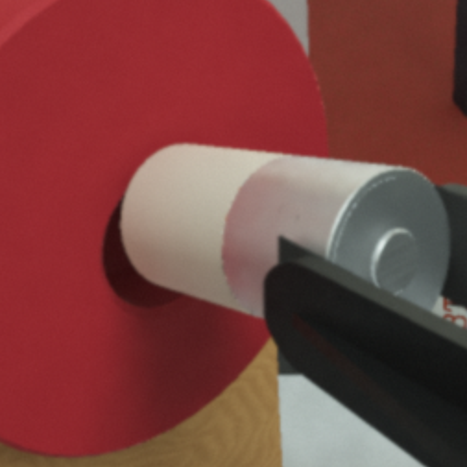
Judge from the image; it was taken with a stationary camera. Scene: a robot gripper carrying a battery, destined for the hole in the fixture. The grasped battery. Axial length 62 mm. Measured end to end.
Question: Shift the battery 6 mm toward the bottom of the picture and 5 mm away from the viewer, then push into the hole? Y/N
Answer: No. Swing the battery's tail end 8 degrees toward the bottom of the picture and 5 degrees away from the viewer, pivoting on its tip. Then make that move, and push it straight in.

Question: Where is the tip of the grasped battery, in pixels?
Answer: (179, 216)

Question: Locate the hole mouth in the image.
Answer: (168, 241)

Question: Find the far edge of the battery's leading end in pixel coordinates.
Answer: (228, 239)

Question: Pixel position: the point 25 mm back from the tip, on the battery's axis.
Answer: (253, 231)

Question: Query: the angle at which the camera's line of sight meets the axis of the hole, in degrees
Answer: 43

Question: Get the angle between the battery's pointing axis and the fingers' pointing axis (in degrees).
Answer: 14

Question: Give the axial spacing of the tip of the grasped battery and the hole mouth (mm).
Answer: 5

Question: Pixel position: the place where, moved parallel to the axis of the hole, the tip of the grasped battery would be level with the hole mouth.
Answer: (166, 210)
